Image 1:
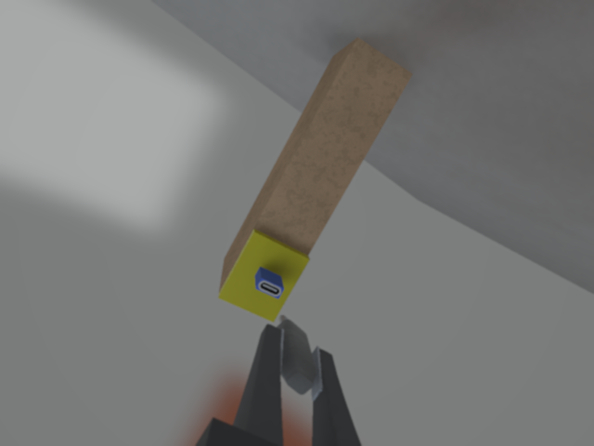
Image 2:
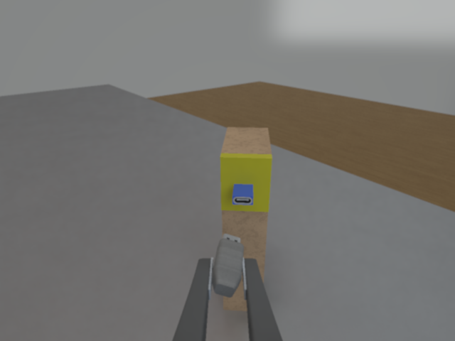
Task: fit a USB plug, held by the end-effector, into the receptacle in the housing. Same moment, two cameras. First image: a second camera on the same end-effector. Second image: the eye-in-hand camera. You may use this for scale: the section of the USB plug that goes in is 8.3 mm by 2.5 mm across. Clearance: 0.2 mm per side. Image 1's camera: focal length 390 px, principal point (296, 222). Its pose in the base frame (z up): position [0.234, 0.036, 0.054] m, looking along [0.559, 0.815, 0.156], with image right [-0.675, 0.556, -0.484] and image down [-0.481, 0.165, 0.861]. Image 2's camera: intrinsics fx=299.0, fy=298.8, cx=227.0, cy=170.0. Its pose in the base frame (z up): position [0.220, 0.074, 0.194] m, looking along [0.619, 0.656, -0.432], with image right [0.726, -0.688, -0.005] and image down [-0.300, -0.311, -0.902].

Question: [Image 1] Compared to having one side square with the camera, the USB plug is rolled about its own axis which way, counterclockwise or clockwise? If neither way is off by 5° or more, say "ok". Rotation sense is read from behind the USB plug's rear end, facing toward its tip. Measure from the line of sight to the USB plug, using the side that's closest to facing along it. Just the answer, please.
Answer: counterclockwise

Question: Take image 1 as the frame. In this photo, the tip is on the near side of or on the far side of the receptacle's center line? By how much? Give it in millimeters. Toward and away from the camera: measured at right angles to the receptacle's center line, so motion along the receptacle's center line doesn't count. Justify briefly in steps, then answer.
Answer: Image 1: tip at (287, 322), receptacle at (269, 288)
Image 2: tip at (231, 237), receptacle at (242, 200)
Let g be the gap along the axis, d the offset away from image 1's camera, and s the offset to the right in image 1
s ≈ 4.4 mm
In image 1 it looks 12.7 mm out along the axis: 0.41 g + 0.91 d - 0.03 s = 12.7
In image 2 it looks 17.1 mm out along the axis: 0.52 g - 0.66 d + 0.55 s = 17.1
Solving: g = 29.3 mm, d = 0.9 mm
Final answer: far side, 0.9 mm

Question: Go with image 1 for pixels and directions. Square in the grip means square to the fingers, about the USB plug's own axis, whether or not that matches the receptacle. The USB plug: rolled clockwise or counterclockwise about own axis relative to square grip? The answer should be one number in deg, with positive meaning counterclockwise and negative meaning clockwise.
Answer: -17

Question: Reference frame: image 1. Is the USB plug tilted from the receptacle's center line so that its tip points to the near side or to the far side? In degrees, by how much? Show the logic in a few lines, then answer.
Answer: If it were straight, the USB plug would be seen about 29° from end-on
It's seen about 32° from end-on
Its rear end leans 32 - 29 = 3° to the far side, so its tip points to the near side
Final answer: near side, 3°

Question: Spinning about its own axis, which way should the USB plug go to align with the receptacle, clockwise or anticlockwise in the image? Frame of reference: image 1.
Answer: It should go anticlockwise.

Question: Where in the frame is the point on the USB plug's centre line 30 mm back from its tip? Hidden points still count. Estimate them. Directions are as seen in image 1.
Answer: (298, 379)

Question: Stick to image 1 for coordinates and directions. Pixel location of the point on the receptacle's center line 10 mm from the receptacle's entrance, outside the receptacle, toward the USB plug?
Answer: (271, 298)

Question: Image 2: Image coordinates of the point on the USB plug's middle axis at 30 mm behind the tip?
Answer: (224, 286)

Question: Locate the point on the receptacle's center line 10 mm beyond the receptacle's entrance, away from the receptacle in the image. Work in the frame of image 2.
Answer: (242, 210)

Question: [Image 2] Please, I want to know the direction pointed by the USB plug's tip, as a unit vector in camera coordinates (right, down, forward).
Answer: [0.10, -0.40, 0.91]

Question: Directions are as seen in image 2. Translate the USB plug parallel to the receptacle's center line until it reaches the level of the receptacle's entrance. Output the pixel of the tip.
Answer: (235, 203)

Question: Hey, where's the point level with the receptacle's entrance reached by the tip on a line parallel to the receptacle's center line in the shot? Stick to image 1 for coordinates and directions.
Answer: (280, 288)
